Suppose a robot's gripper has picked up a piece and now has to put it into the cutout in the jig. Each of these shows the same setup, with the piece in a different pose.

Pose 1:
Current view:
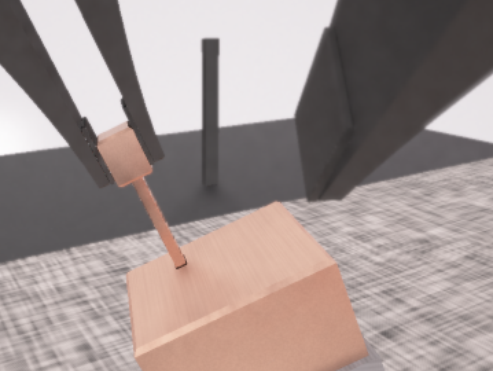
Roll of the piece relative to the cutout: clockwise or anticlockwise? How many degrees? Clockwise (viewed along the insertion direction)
0 degrees
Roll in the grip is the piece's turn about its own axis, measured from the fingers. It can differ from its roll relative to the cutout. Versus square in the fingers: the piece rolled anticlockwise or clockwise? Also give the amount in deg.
0 degrees
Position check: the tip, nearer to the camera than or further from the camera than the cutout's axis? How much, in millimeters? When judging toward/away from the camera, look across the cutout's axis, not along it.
0.0 mm
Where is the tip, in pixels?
[179, 261]

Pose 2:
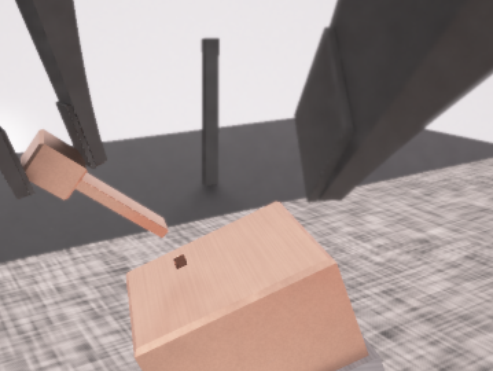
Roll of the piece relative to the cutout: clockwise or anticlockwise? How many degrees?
clockwise, 1 degree
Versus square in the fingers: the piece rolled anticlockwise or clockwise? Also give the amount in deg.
clockwise, 16 degrees
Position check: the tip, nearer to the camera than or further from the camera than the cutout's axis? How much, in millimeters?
0.0 mm
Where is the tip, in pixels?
[163, 228]

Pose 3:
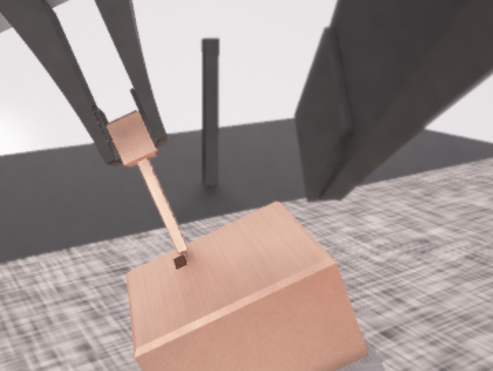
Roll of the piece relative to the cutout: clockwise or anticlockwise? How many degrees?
clockwise, 1 degree
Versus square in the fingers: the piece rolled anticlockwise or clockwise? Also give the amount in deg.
0 degrees
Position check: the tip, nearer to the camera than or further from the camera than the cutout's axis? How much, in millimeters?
further, 3.6 mm
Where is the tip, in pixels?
[183, 251]

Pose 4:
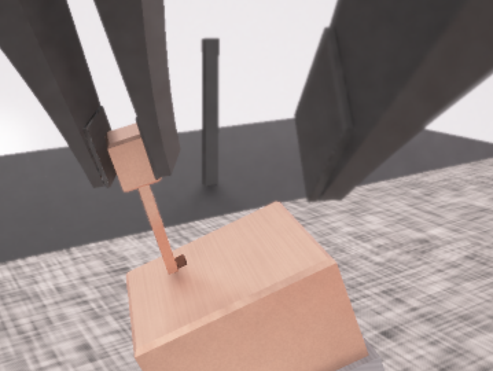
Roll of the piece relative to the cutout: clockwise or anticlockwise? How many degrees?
0 degrees
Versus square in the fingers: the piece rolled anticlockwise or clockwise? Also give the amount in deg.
anticlockwise, 20 degrees
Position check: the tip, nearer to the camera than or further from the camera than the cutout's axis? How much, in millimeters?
nearer, 3.8 mm
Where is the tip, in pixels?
[171, 267]

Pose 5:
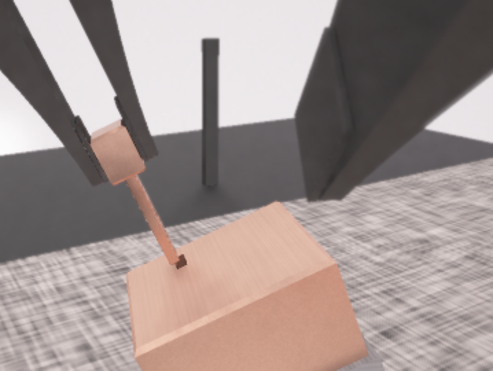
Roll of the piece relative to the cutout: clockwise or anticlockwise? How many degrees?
clockwise, 1 degree
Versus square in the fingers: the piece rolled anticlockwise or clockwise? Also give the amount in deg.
clockwise, 2 degrees
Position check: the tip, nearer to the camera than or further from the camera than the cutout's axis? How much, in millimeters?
further, 1.7 mm
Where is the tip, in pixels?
[173, 258]

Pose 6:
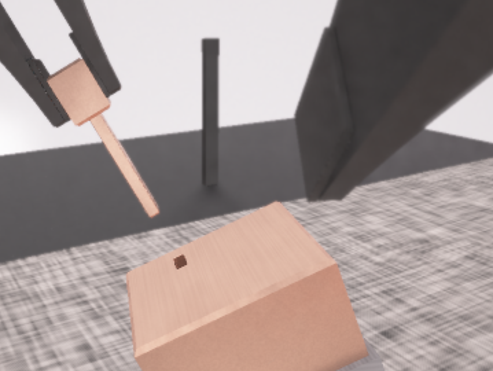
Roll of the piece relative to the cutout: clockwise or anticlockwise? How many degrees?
0 degrees
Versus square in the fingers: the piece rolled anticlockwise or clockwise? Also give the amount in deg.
0 degrees
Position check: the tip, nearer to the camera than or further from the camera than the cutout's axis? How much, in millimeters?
nearer, 6.3 mm
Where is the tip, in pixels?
[154, 212]

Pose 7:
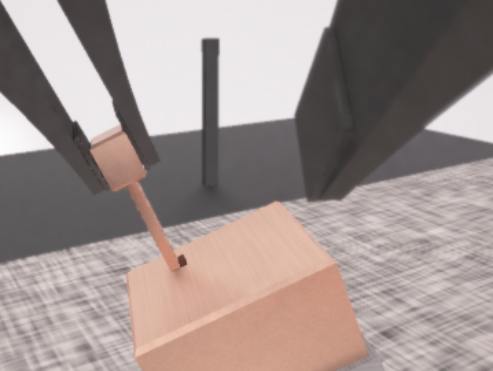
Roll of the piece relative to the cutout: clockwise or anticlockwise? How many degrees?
0 degrees
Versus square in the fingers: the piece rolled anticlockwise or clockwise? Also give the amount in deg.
0 degrees
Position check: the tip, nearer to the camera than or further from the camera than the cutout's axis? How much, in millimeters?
nearer, 1.7 mm
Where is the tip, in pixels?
[174, 265]

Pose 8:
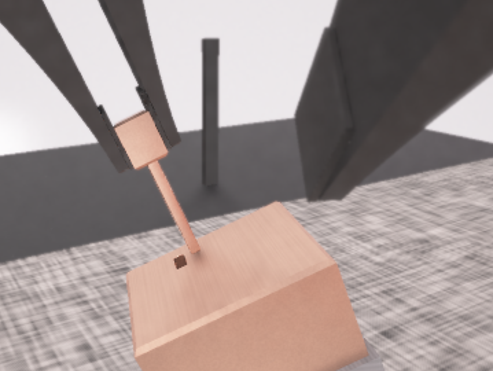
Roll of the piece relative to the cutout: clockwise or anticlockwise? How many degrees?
anticlockwise, 3 degrees
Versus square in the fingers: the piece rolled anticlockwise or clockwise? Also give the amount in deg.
0 degrees
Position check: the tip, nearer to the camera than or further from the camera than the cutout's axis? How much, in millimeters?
further, 2.2 mm
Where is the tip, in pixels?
[194, 249]
